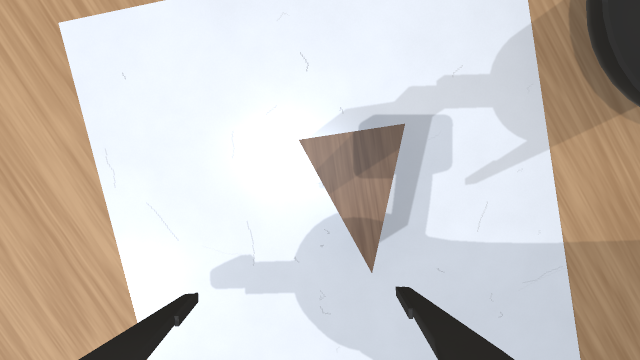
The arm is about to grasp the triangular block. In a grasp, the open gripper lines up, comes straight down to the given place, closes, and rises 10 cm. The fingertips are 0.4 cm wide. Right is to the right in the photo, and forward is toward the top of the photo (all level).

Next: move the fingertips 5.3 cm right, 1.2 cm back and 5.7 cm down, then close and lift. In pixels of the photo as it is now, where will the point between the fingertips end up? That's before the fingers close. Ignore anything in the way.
(392, 271)

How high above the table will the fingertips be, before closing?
1.7 cm

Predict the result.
The fingers miss it, and close on air.
